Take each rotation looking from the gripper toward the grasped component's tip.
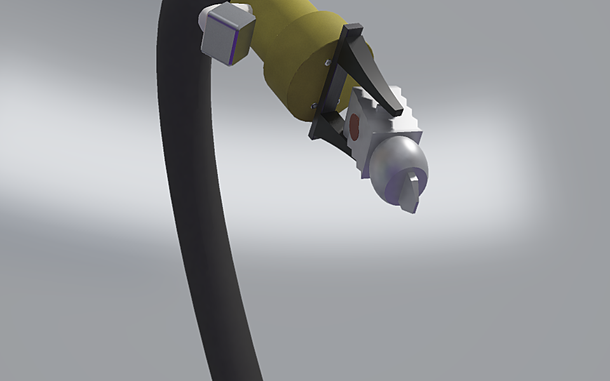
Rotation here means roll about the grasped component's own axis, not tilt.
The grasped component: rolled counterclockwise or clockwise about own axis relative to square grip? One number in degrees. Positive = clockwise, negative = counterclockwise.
6
